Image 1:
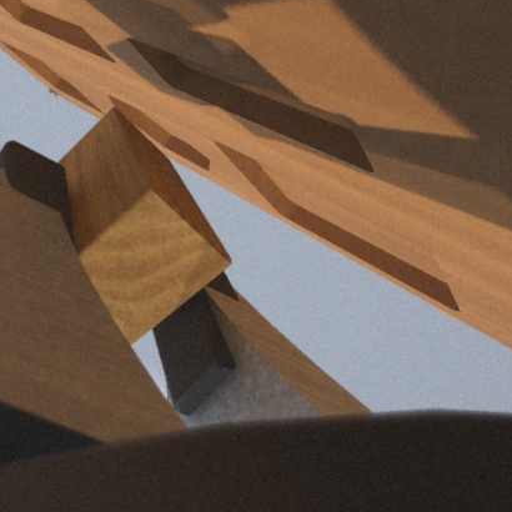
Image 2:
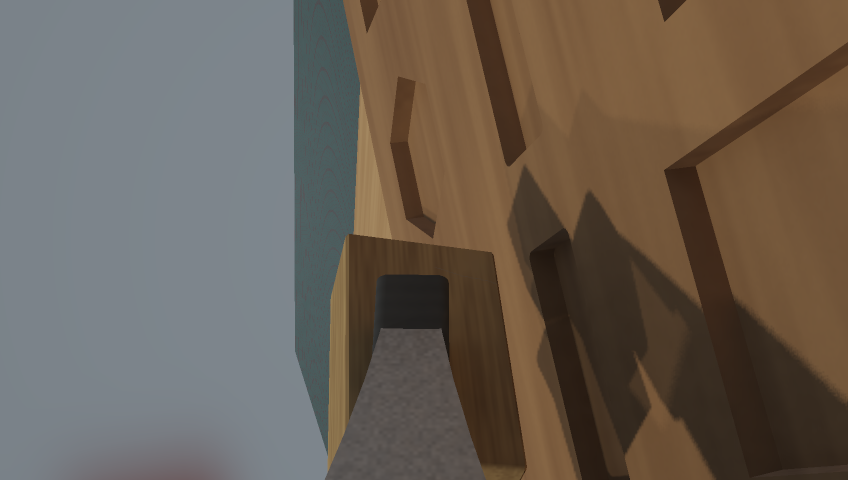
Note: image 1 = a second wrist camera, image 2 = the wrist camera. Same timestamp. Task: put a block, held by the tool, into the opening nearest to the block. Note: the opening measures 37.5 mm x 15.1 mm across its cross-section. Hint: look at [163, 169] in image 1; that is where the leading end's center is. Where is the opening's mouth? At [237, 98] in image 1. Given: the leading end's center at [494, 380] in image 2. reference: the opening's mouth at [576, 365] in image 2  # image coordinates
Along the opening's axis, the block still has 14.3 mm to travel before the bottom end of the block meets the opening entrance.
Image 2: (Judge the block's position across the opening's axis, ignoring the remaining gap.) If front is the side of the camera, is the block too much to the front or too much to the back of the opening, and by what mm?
Too much to the front, 4.3 mm.

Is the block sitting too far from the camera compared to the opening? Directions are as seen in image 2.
No

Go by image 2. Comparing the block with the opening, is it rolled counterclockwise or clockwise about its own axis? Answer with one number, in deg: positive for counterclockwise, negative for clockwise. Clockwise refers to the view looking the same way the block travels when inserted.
30

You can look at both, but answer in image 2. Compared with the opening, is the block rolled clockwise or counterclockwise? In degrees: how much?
30° counterclockwise

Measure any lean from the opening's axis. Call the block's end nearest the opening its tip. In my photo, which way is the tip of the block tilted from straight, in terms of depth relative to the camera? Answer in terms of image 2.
Toward the camera

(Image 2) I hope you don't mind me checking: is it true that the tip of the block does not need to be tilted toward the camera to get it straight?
Yes
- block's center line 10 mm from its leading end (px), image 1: [110, 218]
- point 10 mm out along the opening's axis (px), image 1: [194, 156]
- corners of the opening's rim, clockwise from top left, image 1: [124, 35], [346, 118], [376, 175], [169, 85]
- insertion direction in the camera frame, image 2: [0.95, -0.13, 0.30]
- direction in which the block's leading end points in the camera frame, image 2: [0.97, 0.13, 0.20]
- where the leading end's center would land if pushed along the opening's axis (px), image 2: [589, 362]
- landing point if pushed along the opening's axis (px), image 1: [226, 83]

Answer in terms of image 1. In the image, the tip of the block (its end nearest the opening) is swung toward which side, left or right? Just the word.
right

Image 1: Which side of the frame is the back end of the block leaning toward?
Left

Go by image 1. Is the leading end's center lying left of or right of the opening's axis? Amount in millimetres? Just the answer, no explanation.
2.4 mm left

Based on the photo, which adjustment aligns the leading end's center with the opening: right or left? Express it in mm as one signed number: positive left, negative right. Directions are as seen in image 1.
-2.4
